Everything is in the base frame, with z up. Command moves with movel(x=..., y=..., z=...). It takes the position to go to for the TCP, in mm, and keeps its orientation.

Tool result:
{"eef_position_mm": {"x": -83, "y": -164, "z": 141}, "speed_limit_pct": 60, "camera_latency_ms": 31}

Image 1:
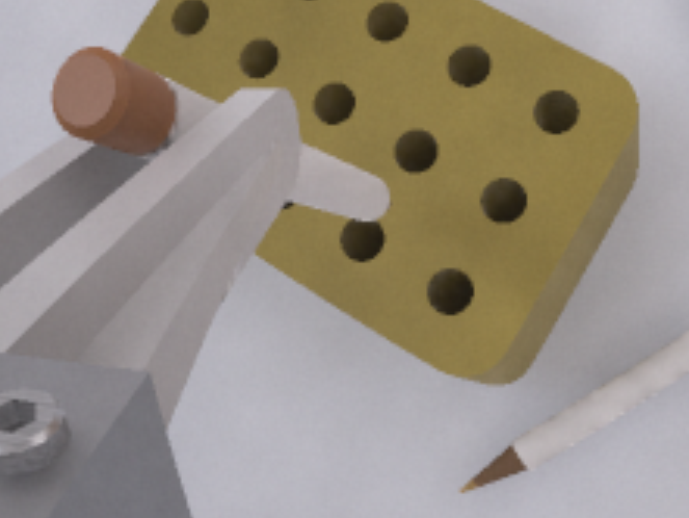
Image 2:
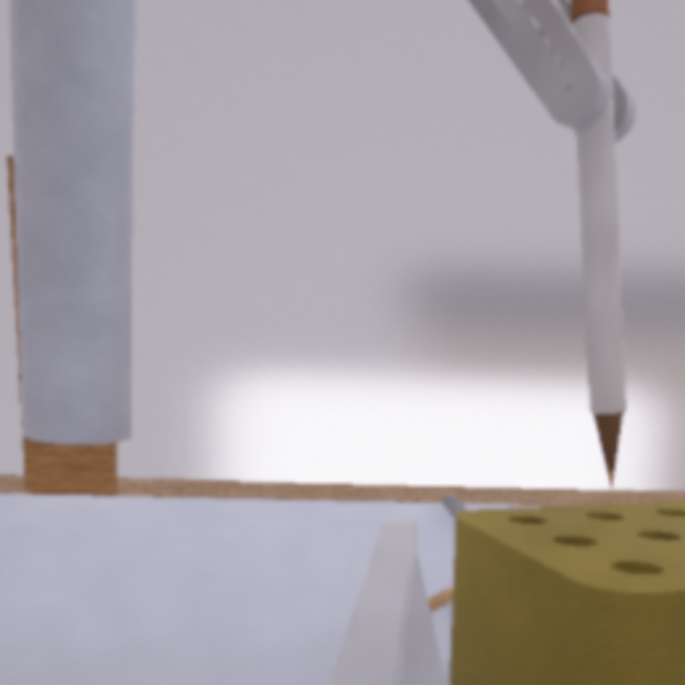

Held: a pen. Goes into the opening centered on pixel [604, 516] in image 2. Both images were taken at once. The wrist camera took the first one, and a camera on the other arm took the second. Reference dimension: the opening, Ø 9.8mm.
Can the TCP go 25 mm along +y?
movel(x=-83, y=-139, z=141)
